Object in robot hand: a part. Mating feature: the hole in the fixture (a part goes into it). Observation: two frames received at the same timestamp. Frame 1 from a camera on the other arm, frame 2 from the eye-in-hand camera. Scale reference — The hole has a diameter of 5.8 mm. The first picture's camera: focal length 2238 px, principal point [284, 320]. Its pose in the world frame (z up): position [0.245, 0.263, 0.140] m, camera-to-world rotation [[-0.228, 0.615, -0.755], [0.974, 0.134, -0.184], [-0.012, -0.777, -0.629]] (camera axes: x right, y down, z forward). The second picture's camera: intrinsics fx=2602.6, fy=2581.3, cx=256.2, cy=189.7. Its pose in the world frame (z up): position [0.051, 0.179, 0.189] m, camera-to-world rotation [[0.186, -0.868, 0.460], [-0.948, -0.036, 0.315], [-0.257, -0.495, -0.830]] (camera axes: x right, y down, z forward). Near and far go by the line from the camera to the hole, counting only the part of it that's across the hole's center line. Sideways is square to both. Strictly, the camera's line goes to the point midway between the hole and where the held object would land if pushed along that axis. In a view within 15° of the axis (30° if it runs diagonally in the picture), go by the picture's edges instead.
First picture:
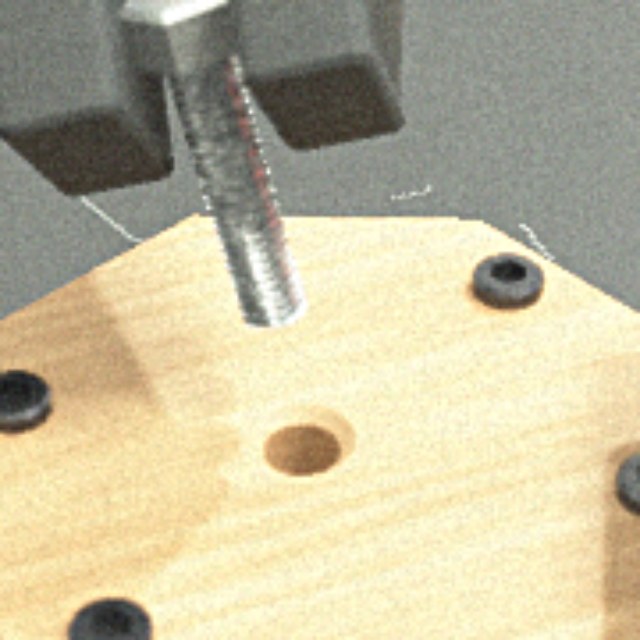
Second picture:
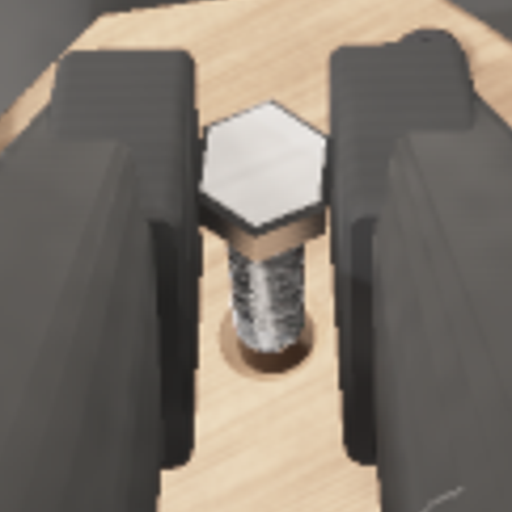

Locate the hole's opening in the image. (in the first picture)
[301, 438]
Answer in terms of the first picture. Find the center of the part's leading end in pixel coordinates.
[274, 314]
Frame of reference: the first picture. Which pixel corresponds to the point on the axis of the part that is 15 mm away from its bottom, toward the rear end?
[220, 130]
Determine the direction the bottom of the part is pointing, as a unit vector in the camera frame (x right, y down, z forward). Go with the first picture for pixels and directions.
[0.25, 0.83, 0.49]
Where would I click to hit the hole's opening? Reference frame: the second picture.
[272, 331]
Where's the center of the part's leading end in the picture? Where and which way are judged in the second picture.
[268, 318]
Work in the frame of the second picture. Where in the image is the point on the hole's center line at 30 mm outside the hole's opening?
[148, 111]
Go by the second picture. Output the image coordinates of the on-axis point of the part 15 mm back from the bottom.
[265, 234]
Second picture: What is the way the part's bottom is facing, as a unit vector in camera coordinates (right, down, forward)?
[0.02, 0.39, 0.92]
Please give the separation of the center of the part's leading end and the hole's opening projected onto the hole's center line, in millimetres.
8.6
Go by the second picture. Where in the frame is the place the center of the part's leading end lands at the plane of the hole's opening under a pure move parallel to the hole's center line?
[300, 374]
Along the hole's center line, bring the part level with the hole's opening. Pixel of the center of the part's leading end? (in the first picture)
[276, 405]
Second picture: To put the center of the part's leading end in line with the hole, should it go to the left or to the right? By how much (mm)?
0.2 mm left
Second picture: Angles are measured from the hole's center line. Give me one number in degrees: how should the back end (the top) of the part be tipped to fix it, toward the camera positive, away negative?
-13°
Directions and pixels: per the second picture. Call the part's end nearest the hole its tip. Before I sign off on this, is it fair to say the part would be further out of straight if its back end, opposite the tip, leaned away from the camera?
No
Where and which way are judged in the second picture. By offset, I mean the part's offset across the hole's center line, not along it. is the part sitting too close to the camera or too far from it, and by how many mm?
too close to the camera, 4.2 mm
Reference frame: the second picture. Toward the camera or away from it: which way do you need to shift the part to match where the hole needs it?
Away
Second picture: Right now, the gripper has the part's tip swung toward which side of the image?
Left
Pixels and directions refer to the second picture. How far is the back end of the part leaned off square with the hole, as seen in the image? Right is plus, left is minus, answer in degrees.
9°
